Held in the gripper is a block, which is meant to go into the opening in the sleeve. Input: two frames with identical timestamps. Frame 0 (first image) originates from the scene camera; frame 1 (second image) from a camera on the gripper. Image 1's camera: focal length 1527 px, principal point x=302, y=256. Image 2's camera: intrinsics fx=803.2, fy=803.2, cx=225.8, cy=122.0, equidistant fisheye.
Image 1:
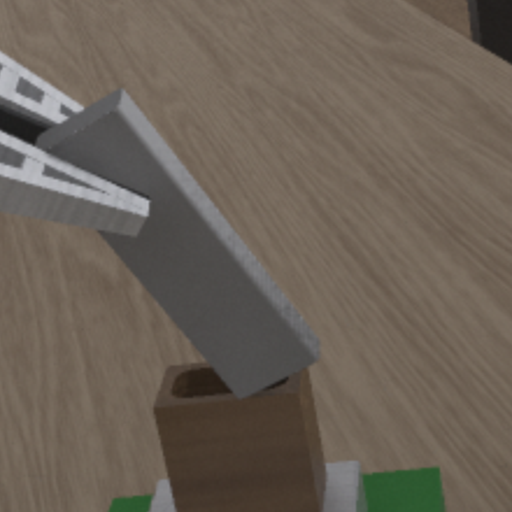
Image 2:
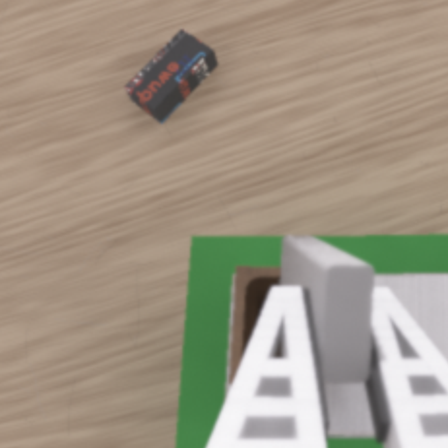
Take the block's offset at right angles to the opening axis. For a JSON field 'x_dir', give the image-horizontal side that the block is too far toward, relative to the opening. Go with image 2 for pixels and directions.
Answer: right
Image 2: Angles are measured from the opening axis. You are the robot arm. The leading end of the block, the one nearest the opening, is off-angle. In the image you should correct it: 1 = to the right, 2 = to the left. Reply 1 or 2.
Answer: 1
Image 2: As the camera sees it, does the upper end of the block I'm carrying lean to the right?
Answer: Yes
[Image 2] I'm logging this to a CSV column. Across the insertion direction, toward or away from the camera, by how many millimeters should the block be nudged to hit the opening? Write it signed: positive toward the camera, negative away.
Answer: 7
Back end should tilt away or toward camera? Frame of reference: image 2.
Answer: away
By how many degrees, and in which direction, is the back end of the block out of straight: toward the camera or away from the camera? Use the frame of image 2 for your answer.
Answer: 26°, toward the camera
